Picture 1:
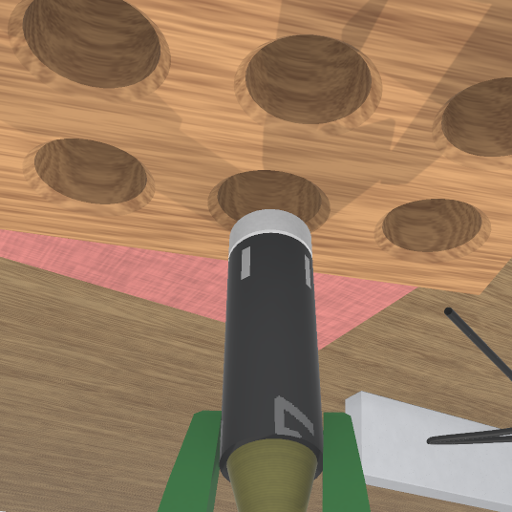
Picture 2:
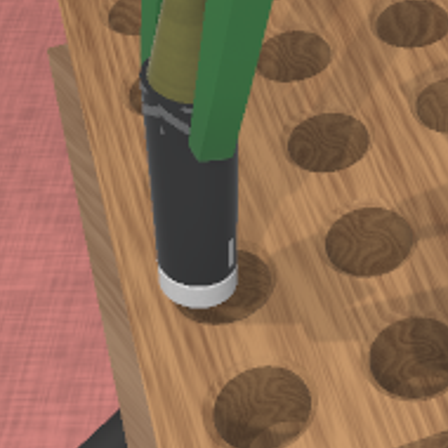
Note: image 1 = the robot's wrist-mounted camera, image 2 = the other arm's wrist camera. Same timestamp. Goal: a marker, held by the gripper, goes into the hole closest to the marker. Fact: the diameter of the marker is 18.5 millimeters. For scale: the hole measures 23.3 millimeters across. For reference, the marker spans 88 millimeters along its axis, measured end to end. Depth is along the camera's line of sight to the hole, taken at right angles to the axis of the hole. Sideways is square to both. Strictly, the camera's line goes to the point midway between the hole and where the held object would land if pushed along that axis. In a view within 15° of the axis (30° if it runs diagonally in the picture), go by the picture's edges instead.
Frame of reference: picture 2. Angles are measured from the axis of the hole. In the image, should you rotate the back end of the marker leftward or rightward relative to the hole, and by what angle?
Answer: Leftward, 16°
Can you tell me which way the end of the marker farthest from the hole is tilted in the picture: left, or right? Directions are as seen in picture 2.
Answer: Right
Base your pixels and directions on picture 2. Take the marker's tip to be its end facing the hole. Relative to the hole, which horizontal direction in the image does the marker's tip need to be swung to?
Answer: Right
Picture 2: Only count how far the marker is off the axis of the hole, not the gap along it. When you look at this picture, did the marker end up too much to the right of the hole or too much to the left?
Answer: left
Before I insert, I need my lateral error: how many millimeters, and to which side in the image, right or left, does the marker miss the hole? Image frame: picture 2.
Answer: 5.8 mm, left
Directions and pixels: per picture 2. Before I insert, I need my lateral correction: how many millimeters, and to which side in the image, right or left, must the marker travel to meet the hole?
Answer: 5.8 mm, right
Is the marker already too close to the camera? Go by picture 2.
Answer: Yes
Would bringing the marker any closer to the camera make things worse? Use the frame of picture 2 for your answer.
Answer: Yes
